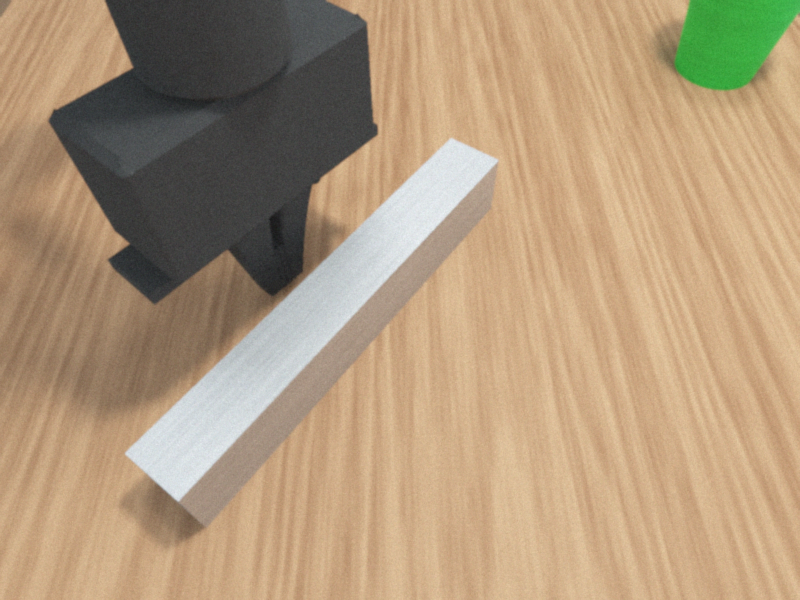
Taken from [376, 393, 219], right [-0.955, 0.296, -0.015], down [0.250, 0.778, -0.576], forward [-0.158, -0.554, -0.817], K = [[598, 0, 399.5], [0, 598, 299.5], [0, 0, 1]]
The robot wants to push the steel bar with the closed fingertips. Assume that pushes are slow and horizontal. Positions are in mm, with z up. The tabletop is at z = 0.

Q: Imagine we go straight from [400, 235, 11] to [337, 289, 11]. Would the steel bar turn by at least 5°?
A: Yes.
